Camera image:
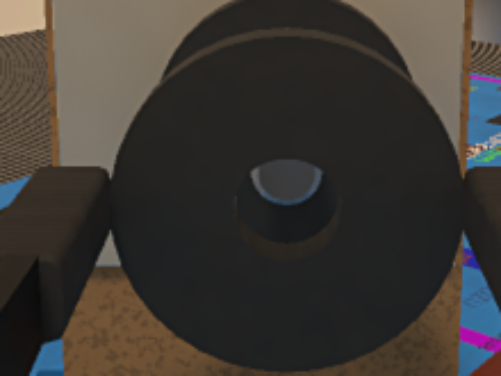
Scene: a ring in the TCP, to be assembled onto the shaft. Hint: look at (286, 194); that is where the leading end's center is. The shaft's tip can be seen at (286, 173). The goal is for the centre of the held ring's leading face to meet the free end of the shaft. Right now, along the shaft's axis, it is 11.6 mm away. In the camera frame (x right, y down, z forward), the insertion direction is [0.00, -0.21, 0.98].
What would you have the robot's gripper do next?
It's lined up and straight, so slide it straight on.
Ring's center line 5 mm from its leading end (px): (286, 208)
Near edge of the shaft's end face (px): (286, 146)
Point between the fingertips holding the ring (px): (286, 200)
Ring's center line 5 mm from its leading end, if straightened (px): (286, 208)
